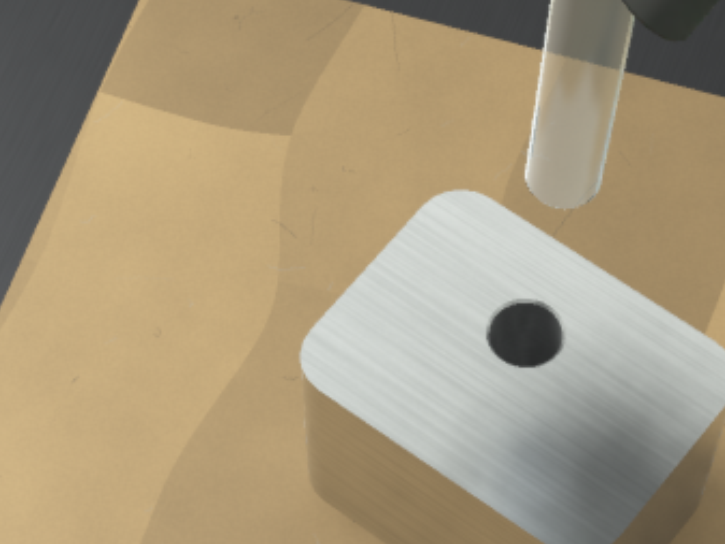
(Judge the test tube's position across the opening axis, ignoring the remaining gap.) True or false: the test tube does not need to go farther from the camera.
True
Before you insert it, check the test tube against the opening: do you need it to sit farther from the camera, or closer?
Closer
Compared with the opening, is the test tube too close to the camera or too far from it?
Too far
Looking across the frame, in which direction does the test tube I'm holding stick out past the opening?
To the right.
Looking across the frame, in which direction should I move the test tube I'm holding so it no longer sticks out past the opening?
To the left.
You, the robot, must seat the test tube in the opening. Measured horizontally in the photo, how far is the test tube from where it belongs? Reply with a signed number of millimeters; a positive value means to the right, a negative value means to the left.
+2.8 mm
